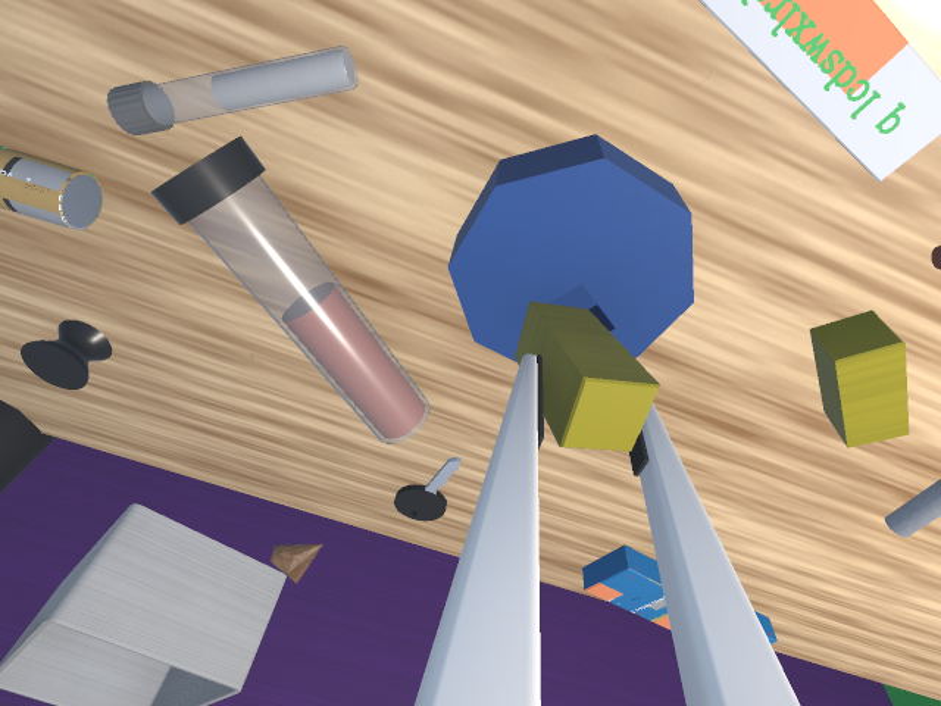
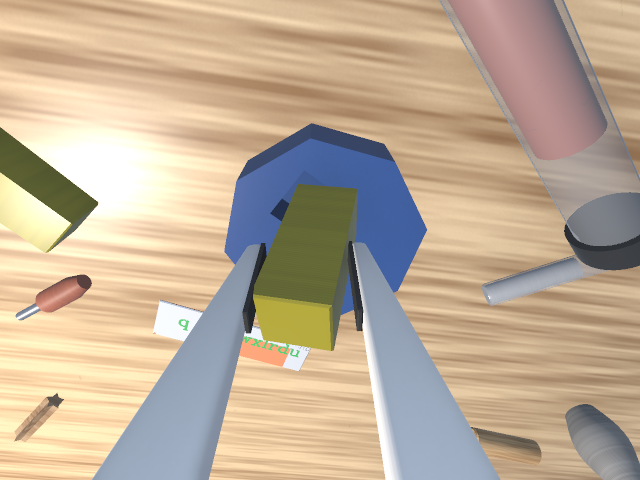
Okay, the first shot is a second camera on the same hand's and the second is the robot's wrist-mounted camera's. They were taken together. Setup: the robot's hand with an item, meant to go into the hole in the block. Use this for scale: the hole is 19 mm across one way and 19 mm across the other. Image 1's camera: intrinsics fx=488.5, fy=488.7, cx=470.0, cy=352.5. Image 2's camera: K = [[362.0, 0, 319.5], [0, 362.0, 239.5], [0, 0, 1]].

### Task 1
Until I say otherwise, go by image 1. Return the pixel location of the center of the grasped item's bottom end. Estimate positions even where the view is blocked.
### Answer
(550, 332)
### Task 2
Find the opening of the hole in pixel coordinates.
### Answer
(571, 322)
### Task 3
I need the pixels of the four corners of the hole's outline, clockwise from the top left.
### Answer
(527, 315), (582, 283), (615, 328), (561, 356)
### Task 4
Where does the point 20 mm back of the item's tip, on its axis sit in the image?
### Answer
(573, 365)
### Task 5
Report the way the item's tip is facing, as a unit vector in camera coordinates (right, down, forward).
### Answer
[-0.16, -0.46, 0.87]
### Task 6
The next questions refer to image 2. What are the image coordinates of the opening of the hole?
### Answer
(310, 209)
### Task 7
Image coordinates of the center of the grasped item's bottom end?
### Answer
(328, 209)
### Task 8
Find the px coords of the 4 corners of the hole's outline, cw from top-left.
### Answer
(304, 169), (350, 204), (315, 243), (269, 213)
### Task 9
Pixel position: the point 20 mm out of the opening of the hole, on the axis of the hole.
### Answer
(308, 238)
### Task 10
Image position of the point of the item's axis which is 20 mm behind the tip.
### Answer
(315, 253)
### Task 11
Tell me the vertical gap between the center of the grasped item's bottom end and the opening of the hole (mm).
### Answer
5
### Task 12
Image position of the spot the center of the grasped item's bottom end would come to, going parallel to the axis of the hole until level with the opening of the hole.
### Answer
(328, 202)
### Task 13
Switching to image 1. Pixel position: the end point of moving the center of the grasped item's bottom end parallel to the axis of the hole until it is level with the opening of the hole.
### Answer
(549, 323)
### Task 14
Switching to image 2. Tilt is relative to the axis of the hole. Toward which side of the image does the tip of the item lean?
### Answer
Right
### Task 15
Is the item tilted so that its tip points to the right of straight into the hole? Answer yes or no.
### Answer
yes
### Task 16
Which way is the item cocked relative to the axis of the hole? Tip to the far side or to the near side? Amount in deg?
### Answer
14 degrees to the near side
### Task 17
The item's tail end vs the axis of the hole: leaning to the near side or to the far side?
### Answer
far side
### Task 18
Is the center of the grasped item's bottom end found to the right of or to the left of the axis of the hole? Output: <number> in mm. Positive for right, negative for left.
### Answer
6
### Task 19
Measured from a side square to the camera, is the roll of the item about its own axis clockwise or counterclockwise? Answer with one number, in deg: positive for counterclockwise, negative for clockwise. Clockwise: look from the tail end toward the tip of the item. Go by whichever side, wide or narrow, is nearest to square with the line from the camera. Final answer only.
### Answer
15
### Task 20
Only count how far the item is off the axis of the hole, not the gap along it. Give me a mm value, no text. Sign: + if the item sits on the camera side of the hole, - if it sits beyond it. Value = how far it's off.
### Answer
2
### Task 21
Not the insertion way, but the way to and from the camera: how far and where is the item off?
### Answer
2 mm too close to the camera
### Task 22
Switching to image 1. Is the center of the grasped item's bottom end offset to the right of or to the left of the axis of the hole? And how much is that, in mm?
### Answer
6 mm left
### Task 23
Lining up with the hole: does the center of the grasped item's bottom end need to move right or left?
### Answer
right
